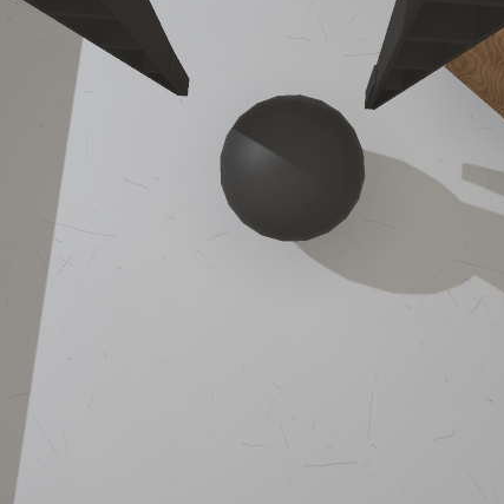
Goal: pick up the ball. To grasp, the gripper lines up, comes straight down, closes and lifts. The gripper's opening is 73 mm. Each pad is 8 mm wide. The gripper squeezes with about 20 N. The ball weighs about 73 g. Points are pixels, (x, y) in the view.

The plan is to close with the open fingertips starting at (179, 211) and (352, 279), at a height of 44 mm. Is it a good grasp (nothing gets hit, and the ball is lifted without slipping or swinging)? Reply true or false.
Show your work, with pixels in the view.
Way in: clear.
Between the pads: nothing. They close 4 mm to the side of it.
Answer: false
